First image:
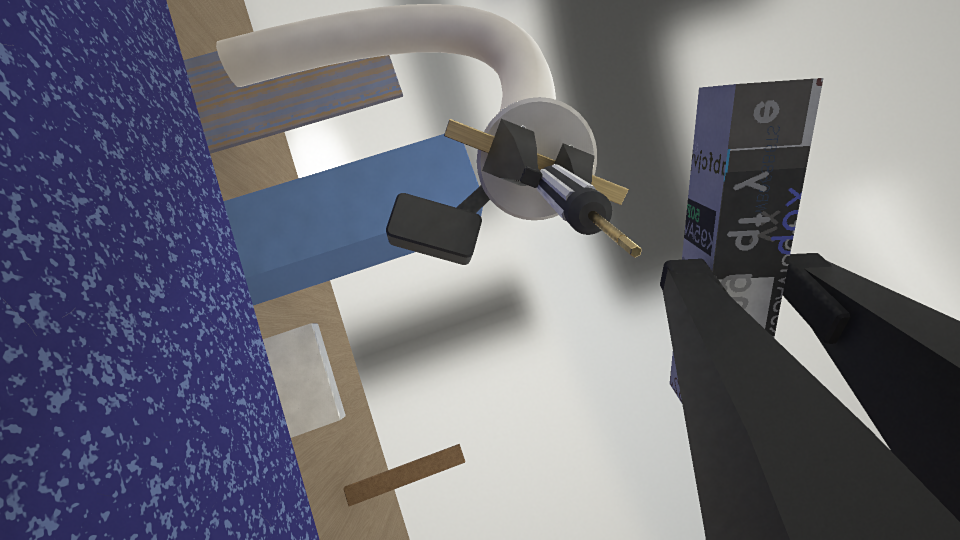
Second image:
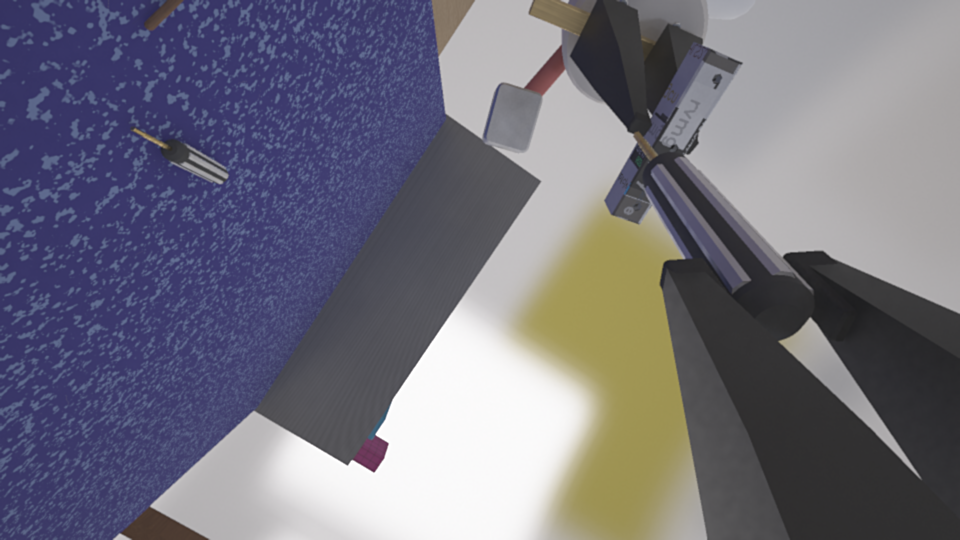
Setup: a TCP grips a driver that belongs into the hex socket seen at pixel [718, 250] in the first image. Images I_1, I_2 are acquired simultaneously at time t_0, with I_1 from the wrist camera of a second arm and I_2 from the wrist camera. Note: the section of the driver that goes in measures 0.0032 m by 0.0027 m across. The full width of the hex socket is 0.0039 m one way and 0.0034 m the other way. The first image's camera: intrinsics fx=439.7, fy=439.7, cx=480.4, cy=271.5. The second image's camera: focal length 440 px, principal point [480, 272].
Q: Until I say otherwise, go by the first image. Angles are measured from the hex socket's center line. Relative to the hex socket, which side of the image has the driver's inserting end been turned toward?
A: Right

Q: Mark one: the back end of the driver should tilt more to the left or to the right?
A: right

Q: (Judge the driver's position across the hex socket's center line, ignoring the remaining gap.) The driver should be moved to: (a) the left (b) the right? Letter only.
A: b

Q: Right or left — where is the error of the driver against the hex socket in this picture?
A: Left

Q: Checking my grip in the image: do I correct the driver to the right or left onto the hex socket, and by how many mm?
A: Right, 18.5 mm

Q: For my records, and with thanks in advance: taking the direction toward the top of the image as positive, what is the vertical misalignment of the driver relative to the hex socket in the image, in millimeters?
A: -1.4 mm

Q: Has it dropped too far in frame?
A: Yes

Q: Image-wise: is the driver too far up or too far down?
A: Too far down
